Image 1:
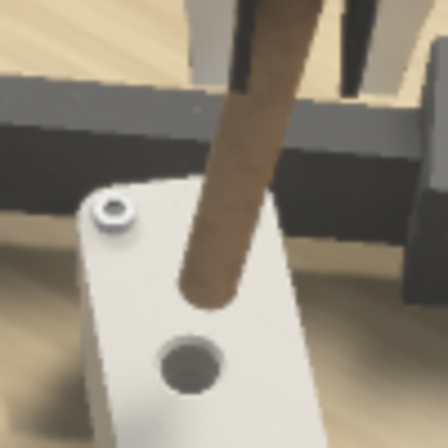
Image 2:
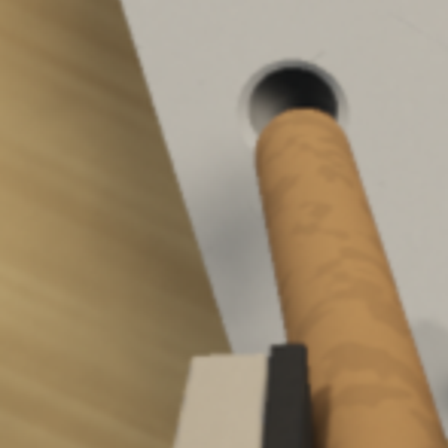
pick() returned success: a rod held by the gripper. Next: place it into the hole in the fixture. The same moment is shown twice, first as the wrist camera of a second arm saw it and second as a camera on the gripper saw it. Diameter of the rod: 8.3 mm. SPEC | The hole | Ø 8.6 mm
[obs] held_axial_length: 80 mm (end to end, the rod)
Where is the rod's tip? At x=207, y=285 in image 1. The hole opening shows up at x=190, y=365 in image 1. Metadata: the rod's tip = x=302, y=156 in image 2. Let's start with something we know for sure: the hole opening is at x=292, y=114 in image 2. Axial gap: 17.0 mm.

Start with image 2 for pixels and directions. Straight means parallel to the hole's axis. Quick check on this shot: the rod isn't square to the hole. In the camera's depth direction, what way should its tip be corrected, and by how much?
Toward the camera, 2°

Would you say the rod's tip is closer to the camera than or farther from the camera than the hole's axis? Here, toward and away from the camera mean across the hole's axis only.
closer

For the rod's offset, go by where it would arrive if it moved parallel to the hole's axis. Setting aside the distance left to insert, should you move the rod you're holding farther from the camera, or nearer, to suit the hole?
Farther

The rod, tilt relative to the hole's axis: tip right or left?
left

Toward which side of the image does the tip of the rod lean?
Left

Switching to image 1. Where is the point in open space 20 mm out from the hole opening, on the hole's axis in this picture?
x=195, y=283

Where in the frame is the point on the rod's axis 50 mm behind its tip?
x=278, y=31

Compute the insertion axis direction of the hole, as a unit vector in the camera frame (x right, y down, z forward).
[-0.01, 0.42, 0.91]

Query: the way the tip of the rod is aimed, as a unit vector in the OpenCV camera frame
[-0.13, 0.42, 0.90]

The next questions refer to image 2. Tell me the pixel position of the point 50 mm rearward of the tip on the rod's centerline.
x=369, y=420

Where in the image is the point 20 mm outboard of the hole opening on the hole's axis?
x=282, y=190

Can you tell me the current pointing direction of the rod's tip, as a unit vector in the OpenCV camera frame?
[-0.13, -0.47, 0.87]

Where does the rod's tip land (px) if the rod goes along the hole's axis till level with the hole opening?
x=309, y=94

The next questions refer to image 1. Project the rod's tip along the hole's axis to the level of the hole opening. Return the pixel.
x=202, y=355

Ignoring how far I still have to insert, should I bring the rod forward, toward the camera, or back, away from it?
I should bring it forward.

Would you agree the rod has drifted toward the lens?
No
